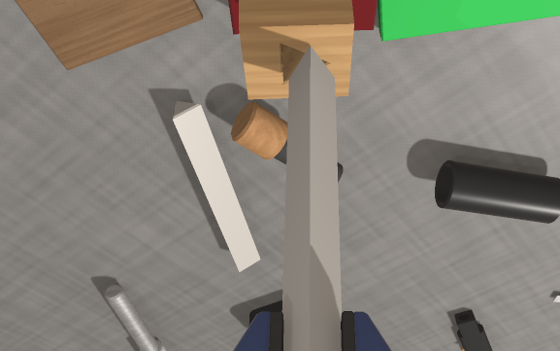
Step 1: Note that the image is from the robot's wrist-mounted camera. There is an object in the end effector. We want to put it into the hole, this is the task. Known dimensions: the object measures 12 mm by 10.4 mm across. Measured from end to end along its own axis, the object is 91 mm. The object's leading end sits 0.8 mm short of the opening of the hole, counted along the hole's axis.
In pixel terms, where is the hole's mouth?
(297, 64)
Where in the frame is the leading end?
(311, 66)
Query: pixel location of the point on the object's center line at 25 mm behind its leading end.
(311, 137)
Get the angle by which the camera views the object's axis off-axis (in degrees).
40
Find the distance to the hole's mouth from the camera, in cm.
16.7 cm
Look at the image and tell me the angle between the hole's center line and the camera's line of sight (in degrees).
46
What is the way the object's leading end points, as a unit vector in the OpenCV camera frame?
[0.00, -0.84, 0.54]
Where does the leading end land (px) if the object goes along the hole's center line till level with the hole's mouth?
(311, 63)
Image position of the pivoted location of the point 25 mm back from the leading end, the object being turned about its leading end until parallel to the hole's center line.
(316, 145)
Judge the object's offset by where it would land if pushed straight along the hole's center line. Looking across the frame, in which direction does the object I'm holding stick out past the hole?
To the right.
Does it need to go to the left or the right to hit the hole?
left
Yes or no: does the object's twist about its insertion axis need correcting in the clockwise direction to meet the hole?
No
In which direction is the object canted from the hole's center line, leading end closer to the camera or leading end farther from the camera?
farther
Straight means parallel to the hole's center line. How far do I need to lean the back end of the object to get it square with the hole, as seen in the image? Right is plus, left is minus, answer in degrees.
2°
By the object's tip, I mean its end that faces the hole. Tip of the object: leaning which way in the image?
Right
